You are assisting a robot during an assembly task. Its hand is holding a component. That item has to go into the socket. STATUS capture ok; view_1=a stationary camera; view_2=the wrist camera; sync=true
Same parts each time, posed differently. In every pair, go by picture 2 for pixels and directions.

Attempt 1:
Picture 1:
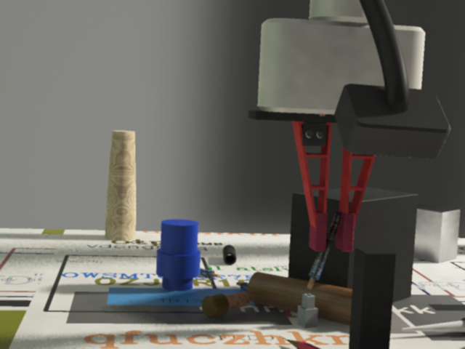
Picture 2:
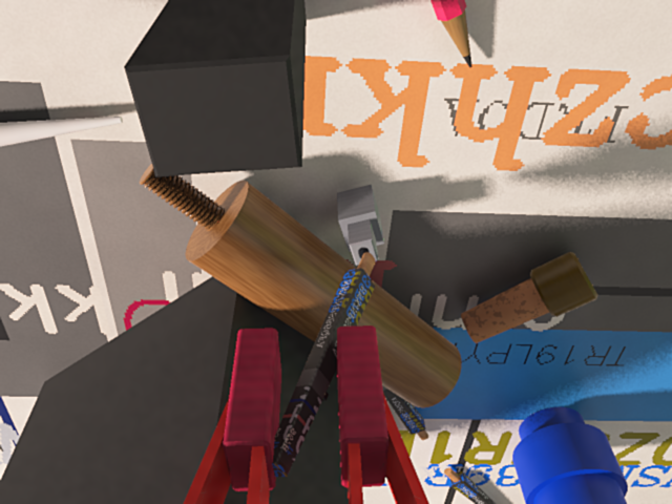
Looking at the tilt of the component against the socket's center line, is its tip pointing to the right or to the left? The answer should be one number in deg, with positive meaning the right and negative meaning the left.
+21.0

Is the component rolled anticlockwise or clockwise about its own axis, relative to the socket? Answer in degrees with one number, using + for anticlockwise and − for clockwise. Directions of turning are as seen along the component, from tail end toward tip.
+16.8

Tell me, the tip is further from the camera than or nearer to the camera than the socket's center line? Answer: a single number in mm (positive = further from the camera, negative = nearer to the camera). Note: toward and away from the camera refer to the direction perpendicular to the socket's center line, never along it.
-3

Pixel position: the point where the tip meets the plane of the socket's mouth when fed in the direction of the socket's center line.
(368, 244)

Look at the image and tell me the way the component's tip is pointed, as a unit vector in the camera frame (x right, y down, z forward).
[0.33, -0.63, 0.70]

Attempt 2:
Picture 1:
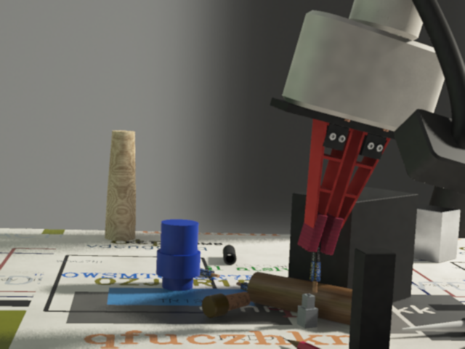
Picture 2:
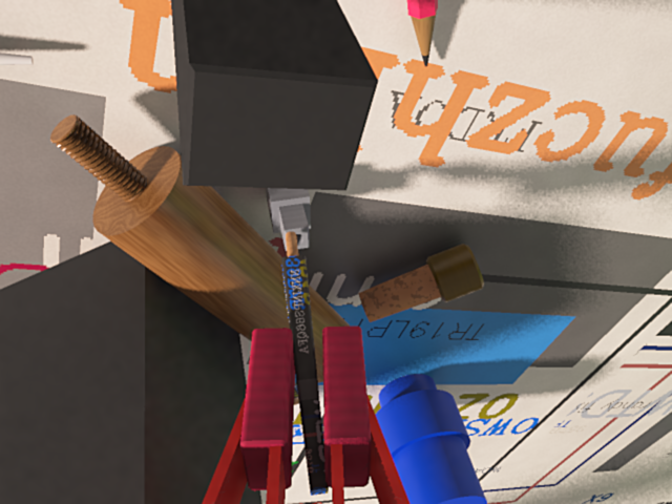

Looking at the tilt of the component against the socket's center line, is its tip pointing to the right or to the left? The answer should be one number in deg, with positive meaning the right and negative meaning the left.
+5.7

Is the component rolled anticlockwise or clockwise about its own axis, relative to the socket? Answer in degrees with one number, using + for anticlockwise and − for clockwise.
0.0

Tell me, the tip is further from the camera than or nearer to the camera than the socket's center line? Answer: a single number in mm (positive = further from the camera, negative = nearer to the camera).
-5

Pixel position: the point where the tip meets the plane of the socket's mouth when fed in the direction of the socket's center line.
(288, 227)

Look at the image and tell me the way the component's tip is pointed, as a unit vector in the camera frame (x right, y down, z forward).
[-0.13, -0.82, 0.56]
